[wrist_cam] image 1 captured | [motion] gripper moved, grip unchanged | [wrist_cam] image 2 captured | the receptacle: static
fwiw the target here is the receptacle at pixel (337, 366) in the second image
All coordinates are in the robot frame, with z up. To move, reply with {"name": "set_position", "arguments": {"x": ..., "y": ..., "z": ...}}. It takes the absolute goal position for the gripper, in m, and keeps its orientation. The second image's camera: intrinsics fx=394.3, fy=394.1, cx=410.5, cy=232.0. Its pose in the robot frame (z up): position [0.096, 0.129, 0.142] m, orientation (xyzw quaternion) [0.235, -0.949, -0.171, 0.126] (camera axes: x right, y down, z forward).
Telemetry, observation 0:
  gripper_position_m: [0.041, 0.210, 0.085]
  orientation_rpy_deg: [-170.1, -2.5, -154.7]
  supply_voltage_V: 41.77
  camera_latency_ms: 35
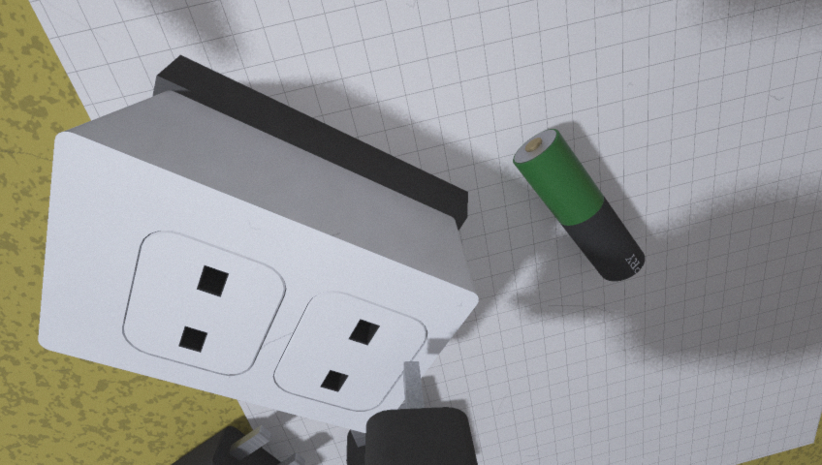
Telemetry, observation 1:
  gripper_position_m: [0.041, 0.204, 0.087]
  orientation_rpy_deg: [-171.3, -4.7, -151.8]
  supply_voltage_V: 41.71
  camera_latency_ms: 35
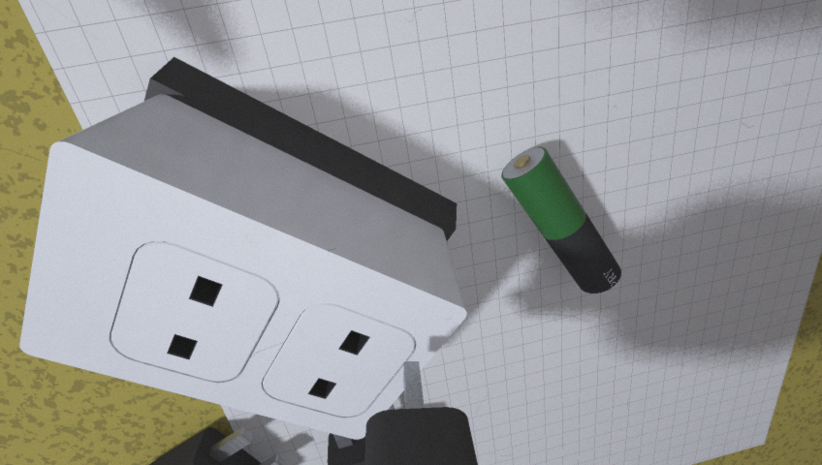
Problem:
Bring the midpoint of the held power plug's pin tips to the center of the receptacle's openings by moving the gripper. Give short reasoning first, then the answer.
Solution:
Now at [0.041, 0.204, 0.087]
Move by [0.019, 0.007, -0.010]
x: 0.041 + 0.019 = 0.060
y: 0.204 + 0.007 = 0.211
z: 0.087 - 0.010 = 0.077
Final answer: {"name": "set_position", "arguments": {"x": 0.060, "y": 0.211, "z": 0.077}}

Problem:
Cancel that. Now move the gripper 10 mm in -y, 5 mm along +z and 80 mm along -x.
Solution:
{"name": "set_position", "arguments": {"x": -0.039, "y": 0.194, "z": 0.092}}

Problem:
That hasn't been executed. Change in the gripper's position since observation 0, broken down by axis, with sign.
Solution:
[0.000, -0.006, 0.002]
